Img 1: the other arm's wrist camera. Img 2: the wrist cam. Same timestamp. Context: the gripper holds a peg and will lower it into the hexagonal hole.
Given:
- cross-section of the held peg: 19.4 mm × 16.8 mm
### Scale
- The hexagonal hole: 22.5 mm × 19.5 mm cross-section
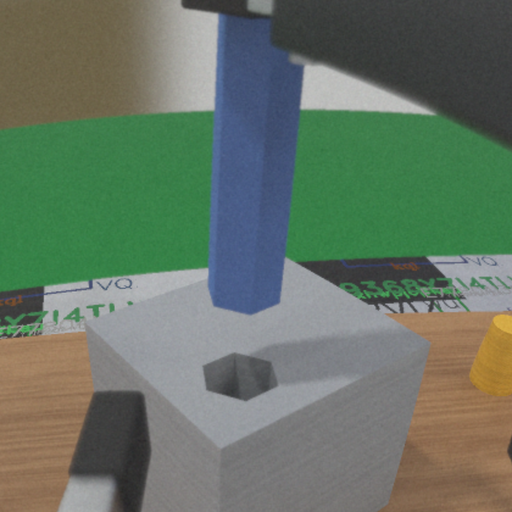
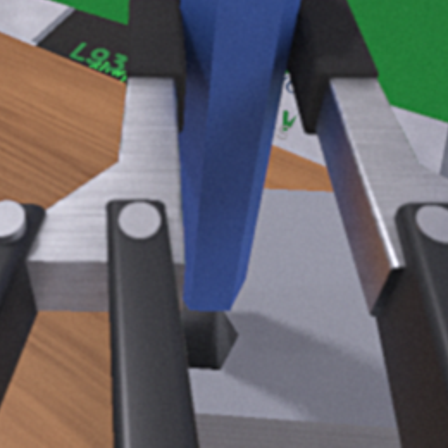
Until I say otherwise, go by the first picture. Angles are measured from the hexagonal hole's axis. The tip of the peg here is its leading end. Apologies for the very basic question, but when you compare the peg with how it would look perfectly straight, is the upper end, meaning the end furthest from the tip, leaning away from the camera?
No
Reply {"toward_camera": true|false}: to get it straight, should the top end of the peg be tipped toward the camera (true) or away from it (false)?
{"toward_camera": false}
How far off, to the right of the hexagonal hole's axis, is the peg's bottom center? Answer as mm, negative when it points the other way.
0.1
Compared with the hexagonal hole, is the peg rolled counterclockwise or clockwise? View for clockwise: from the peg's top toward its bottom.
Counterclockwise
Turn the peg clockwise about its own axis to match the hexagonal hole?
Yes
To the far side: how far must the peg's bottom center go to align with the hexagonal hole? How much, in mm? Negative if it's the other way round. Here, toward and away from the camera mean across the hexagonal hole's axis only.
-1.9
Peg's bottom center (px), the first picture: (243, 294)
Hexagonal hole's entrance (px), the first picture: (239, 375)
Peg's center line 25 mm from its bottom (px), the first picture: (249, 204)
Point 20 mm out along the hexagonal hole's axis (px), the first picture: (242, 312)
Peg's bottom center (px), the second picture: (207, 278)
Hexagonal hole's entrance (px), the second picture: (197, 332)
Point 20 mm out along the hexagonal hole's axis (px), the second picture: (201, 292)
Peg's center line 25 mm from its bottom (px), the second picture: (214, 220)
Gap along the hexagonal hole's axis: 24.3 mm
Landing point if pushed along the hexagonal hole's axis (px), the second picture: (202, 327)
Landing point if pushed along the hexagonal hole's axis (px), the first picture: (240, 371)
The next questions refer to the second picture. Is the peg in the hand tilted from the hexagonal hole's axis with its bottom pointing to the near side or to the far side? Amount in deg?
3 deg to the far side
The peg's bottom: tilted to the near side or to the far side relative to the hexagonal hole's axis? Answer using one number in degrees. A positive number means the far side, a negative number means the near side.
3
